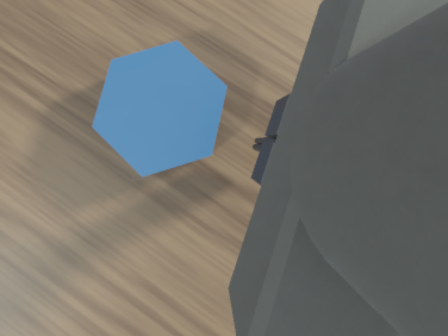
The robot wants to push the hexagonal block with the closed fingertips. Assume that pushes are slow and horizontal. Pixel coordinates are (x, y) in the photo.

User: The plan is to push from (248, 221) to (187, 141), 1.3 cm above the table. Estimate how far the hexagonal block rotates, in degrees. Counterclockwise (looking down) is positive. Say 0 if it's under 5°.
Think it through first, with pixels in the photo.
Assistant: In the photo, it goes mostly up.
The center of mass is at (163, 108).
The push's line passes through the center of mass.
Pushing up, through the center of mass, slides it with almost no turn.
Answer: 0
